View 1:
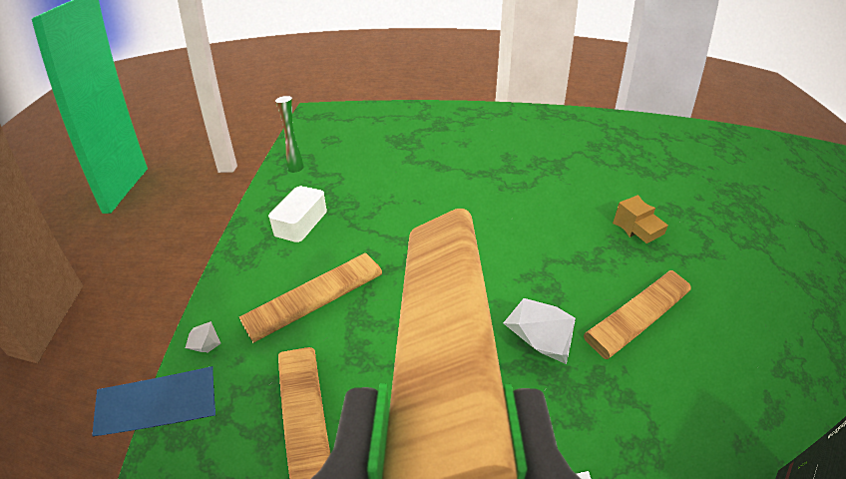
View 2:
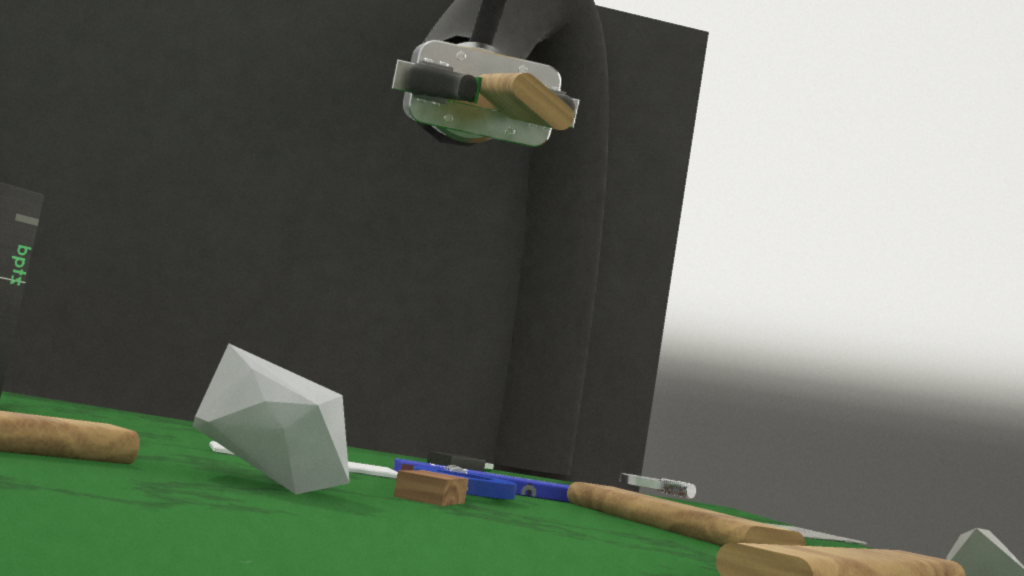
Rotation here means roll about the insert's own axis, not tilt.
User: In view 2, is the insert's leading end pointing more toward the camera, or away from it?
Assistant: Toward
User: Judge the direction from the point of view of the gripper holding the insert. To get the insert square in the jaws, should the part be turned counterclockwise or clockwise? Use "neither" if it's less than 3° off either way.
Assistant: Clockwise
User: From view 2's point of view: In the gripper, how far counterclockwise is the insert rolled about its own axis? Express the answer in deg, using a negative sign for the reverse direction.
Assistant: -28
